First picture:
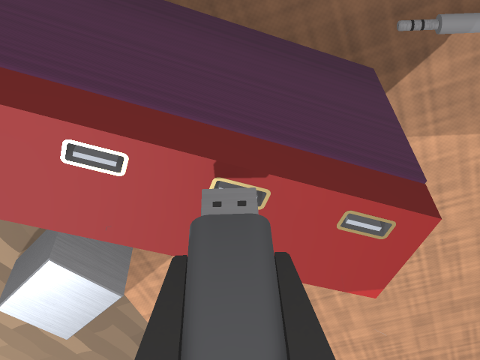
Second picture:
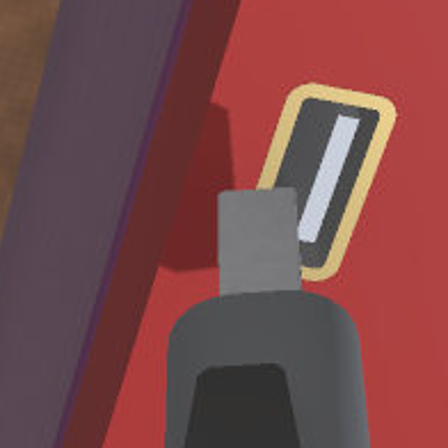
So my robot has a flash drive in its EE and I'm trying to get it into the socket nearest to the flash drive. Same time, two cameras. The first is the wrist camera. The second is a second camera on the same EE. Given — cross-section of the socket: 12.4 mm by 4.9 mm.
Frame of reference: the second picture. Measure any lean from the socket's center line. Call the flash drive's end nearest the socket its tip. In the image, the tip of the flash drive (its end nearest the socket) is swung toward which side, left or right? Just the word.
right
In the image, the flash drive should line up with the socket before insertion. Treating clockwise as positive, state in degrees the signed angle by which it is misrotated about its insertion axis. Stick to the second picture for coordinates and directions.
-20°
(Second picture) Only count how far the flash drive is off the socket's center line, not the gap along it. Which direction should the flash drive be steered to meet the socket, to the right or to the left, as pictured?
It should be steered to the right.
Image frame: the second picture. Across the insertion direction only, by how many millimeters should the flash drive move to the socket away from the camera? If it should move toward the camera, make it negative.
-2 mm
